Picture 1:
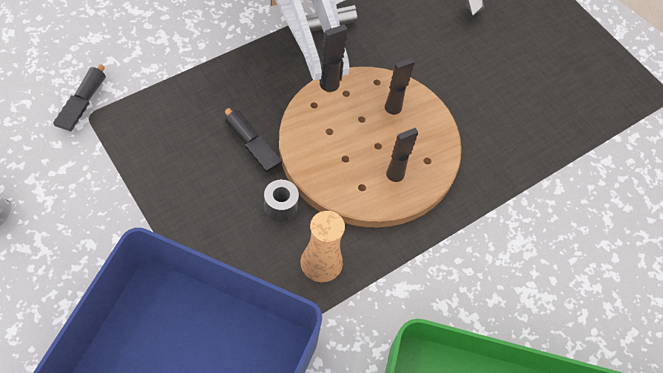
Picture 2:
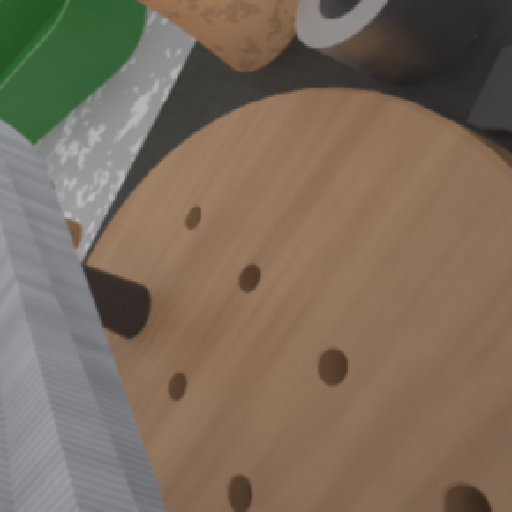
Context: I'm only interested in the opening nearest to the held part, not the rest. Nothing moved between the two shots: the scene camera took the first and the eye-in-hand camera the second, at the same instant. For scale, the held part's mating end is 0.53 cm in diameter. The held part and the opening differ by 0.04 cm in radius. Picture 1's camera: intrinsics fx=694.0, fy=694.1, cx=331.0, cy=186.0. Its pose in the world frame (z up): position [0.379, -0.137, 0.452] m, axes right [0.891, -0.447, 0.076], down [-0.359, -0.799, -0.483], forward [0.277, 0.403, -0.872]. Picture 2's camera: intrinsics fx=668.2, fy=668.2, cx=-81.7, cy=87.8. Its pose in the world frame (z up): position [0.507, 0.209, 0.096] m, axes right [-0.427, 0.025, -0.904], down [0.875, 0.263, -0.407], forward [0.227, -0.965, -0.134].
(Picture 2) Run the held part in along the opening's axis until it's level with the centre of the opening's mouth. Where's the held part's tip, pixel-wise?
(354, 361)
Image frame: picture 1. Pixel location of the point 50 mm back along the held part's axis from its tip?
(334, 43)
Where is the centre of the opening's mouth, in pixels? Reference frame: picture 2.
(331, 366)
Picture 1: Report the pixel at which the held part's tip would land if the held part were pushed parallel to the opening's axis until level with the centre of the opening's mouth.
(324, 130)
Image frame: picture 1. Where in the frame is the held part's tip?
(328, 90)
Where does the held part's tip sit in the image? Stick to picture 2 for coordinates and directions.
(73, 239)
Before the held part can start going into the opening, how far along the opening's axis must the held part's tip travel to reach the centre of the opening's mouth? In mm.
51.7 mm
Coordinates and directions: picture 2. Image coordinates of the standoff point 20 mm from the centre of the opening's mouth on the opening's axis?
(229, 323)
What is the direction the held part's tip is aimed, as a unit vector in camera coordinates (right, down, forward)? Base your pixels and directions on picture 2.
[0.90, 0.41, 0.13]
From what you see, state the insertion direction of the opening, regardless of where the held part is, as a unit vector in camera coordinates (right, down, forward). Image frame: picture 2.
[0.90, 0.41, 0.13]
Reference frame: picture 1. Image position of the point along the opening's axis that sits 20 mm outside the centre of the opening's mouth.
(331, 116)
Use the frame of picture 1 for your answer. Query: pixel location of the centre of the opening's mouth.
(329, 131)
